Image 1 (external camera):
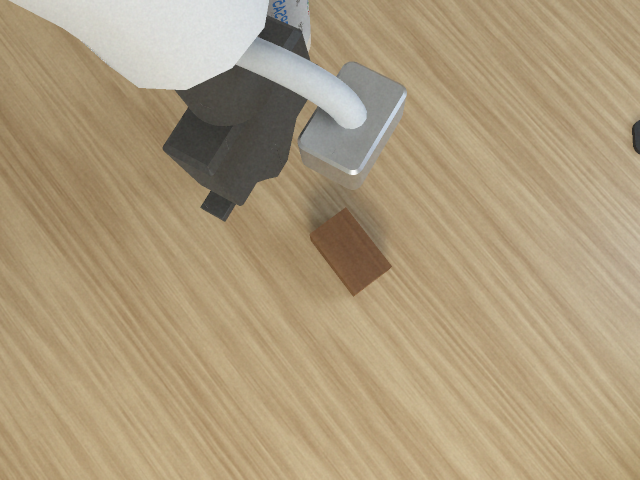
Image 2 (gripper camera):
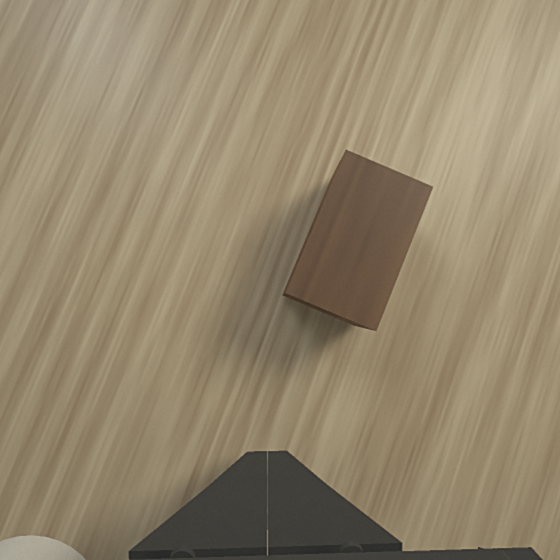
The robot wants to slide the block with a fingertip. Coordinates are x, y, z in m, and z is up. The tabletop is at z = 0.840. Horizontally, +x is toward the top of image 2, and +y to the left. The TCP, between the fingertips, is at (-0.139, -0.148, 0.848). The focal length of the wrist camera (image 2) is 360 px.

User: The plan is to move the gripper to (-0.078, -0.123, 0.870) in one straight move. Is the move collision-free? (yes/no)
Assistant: yes

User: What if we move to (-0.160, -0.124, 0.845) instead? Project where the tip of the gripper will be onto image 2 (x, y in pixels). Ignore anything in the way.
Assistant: (200, 515)
